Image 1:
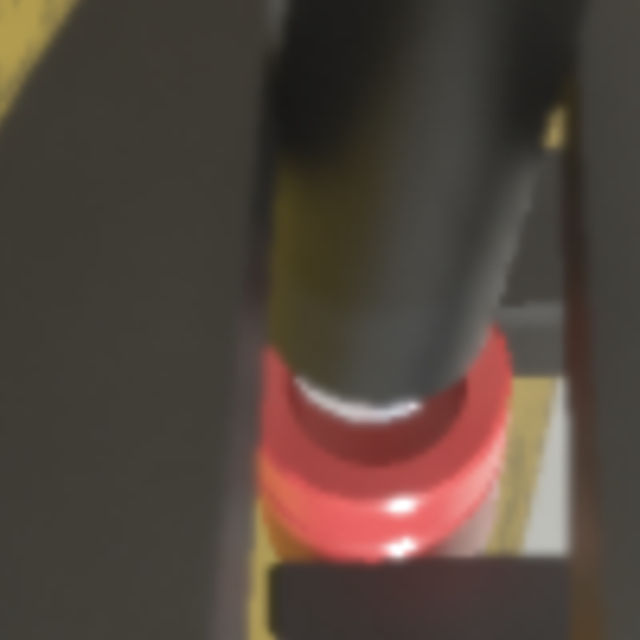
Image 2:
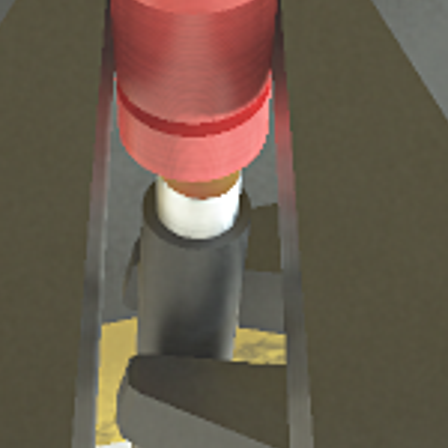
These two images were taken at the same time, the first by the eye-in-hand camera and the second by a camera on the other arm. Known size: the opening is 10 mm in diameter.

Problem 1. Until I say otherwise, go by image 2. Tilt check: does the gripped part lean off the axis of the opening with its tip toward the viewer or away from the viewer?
away
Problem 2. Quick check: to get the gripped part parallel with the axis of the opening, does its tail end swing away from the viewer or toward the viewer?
away
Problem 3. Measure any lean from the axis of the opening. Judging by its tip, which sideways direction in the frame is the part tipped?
Right
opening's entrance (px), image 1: (376, 376)
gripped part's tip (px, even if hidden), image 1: (367, 342)
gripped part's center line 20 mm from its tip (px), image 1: (402, 164)
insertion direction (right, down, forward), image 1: [0.00, 0.49, 0.87]
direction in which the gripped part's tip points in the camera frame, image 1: [-0.08, 0.54, 0.84]
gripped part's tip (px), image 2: (200, 169)
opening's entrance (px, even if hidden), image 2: (193, 124)
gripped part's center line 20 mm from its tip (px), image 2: (189, 290)
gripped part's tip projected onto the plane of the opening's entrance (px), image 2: (200, 121)
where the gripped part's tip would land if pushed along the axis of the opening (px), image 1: (368, 389)
